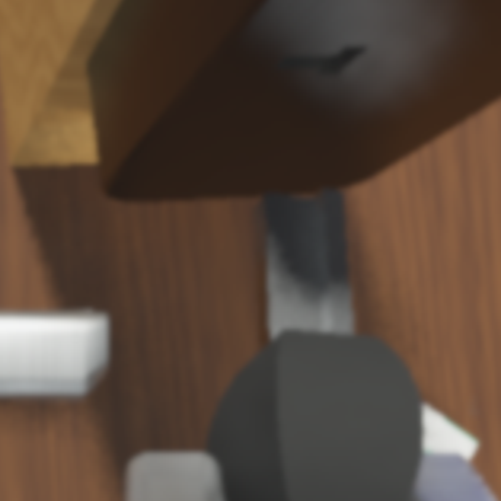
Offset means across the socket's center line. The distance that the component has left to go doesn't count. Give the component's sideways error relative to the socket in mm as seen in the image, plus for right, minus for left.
-4 mm
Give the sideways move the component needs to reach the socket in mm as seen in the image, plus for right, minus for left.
+4 mm
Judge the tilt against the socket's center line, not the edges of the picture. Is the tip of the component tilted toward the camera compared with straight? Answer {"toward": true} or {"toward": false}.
{"toward": false}
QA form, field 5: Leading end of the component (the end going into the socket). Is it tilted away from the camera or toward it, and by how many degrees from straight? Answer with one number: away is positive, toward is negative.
15.3°
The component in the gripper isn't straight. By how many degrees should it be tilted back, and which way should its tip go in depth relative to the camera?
15.3°, tip toward the camera
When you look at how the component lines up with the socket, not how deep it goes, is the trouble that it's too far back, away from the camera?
Yes
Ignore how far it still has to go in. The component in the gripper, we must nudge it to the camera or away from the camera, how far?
To the camera, 1 mm.
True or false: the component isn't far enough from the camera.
False
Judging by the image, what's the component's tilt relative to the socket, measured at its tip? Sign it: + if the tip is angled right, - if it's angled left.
3.5°
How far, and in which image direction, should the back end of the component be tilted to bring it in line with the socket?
3.5° to the right
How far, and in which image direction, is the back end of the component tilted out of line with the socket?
3.5° to the left
